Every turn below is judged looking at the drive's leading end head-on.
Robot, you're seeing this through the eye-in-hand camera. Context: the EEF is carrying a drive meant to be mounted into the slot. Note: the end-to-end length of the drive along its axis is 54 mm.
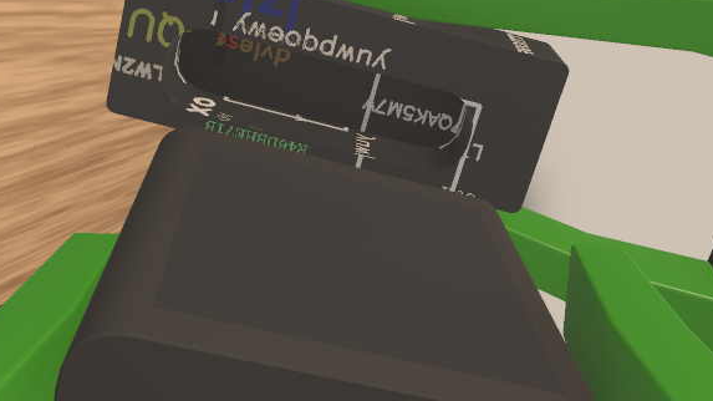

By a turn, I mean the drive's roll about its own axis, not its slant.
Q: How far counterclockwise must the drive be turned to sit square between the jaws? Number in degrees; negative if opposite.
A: -17
